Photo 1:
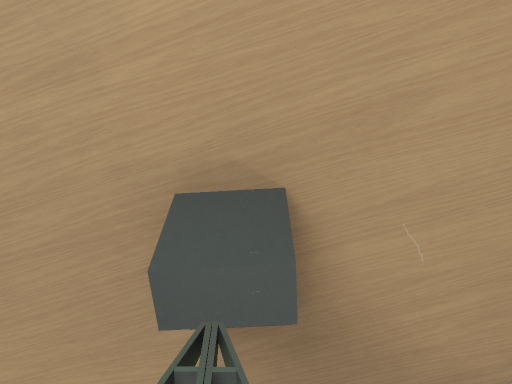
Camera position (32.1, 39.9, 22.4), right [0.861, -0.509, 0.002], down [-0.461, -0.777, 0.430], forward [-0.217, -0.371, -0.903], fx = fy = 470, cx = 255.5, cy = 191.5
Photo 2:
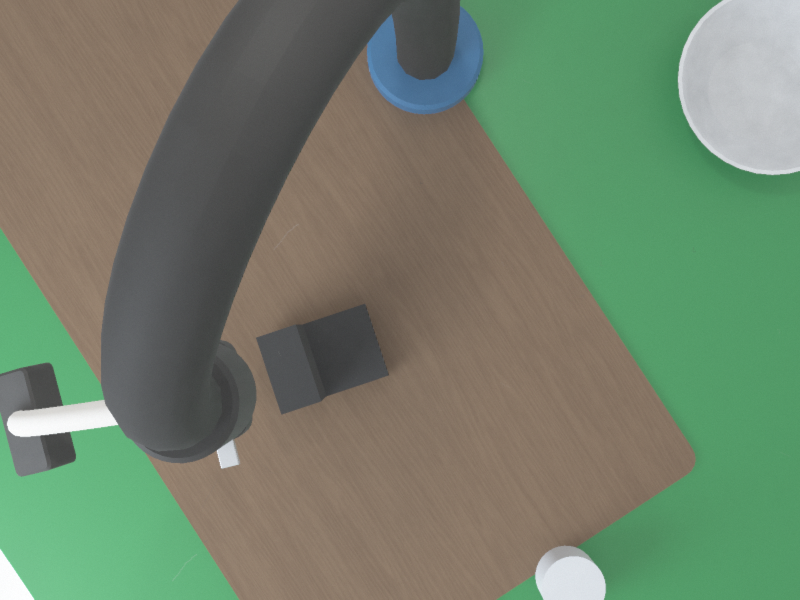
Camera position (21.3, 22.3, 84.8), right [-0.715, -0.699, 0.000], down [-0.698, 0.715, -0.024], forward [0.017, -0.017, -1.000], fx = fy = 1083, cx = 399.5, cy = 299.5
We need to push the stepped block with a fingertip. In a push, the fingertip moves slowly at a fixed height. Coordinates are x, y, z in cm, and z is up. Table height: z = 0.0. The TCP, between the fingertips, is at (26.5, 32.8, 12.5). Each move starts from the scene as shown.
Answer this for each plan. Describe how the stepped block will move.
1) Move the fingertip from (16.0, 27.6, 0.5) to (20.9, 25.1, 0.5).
It slides, and turns counterclockwise by about 20° (seen from above).
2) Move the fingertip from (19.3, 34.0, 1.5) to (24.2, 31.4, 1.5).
It slides, and turns clockwise by about 25° (seen from above).
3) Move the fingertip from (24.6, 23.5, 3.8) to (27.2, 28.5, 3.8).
It slides, and turns counterclockwise by about 25° (seen from above).
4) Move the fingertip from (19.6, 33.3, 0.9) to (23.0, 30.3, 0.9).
It slides along with almost no turn.
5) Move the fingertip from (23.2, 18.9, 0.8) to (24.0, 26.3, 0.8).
It slides along with almost no turn.
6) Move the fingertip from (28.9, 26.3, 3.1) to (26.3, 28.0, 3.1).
It slides along with almost no turn.
